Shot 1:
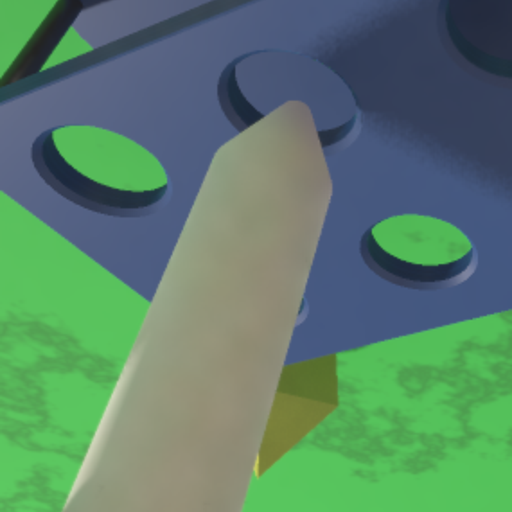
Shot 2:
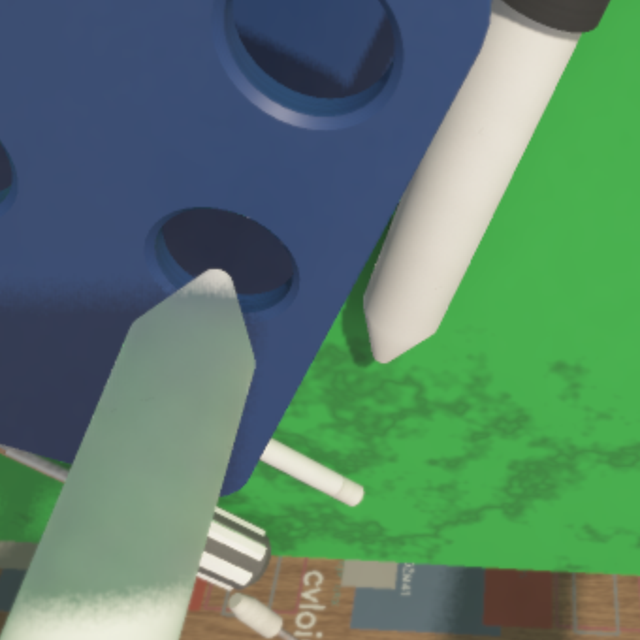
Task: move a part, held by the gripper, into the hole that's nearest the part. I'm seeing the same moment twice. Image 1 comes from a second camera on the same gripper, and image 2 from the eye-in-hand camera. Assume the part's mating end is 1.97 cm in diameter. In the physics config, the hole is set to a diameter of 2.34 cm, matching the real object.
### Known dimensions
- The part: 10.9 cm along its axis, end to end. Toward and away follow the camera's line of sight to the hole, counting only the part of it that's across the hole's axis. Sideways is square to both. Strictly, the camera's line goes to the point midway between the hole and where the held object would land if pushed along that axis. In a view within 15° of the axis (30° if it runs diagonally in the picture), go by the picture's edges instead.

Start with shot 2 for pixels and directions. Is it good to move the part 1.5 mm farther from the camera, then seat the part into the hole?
No. That move goes the wrong way. Shift the part 1.5 mm closer to the camera. Then slide it straight in.
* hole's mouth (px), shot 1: [291, 107]
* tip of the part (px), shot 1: [297, 110]
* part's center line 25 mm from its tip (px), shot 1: [262, 210]
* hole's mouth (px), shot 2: [223, 269]
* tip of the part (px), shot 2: [217, 279]
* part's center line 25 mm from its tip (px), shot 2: [180, 387]
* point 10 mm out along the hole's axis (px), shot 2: [209, 309]
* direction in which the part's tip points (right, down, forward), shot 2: [0.01, -0.77, 0.64]
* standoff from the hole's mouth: 1.3 mm
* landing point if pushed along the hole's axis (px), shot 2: [219, 274]
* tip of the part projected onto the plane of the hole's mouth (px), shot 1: [298, 105]
